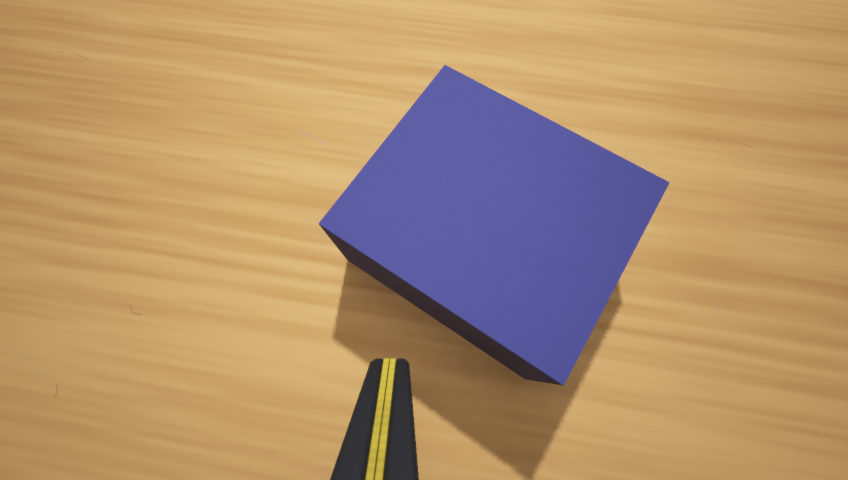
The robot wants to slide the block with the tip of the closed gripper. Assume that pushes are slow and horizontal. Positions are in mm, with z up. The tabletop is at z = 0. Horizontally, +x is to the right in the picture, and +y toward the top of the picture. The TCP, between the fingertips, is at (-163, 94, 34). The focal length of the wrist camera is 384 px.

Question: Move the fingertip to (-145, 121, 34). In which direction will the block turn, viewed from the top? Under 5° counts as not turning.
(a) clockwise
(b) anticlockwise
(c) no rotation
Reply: c

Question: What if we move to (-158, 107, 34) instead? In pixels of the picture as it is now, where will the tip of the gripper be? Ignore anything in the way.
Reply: (409, 311)

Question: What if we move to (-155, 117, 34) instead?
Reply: (424, 276)

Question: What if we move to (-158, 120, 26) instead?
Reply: (413, 272)

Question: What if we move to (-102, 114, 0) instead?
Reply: (573, 305)
